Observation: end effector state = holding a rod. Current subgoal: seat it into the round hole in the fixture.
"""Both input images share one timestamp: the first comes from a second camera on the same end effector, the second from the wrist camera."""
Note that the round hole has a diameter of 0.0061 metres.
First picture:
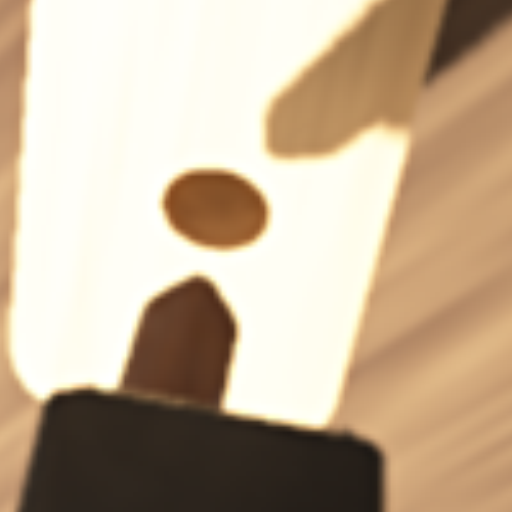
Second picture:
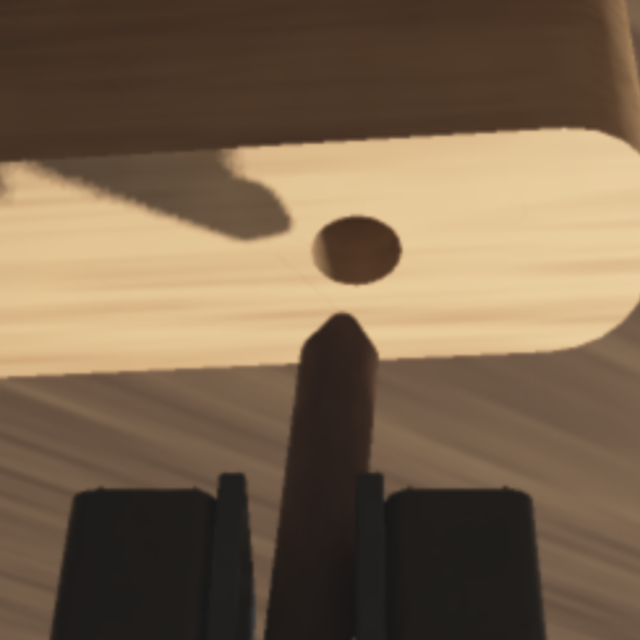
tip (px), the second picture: [343, 323]
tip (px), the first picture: [199, 287]
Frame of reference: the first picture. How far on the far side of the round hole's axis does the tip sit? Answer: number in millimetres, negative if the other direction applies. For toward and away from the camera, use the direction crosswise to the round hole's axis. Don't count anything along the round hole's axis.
-0.9
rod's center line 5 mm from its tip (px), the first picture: [182, 353]
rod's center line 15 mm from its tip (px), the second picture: [323, 506]
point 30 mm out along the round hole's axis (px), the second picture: [356, 622]
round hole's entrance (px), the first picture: [216, 210]
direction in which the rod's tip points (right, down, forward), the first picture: [0.05, -0.58, 0.81]
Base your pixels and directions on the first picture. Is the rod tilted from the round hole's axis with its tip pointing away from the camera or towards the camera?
away
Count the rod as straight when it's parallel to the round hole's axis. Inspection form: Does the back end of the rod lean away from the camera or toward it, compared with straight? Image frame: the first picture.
The back end leans 4° toward the camera.
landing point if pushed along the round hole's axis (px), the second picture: [343, 249]
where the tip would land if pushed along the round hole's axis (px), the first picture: [221, 199]
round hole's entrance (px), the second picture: [356, 251]
